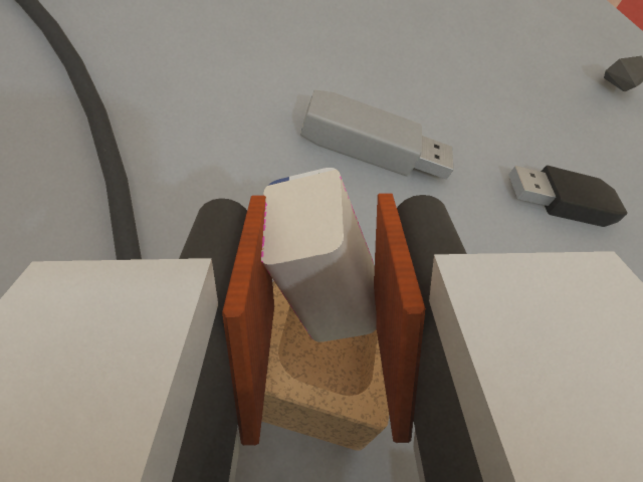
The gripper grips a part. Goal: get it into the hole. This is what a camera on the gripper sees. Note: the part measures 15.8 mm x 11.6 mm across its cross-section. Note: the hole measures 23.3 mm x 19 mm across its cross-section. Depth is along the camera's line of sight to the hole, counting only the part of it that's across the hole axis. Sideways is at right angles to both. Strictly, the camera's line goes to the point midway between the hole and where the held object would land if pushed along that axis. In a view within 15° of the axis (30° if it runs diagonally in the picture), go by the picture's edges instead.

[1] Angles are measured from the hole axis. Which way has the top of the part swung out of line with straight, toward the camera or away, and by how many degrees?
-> Toward the camera, 19°
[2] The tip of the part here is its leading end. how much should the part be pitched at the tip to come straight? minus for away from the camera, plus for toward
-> +19°
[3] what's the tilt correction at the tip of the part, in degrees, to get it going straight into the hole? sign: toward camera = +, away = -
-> +19°
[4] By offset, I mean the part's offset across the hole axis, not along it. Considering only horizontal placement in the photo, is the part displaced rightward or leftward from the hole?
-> It's displaced leftward.
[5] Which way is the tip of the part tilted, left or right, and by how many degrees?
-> Right, 30 degrees
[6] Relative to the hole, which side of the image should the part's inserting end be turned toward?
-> Left
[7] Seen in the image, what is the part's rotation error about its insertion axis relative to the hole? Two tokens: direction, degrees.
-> anticlockwise 11
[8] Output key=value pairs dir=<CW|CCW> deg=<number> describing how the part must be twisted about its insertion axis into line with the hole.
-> dir=CW deg=11
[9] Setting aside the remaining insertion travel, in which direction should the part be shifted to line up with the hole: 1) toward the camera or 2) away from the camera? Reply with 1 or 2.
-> 2
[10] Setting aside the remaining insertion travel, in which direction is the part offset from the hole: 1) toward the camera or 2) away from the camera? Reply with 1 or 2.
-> 1
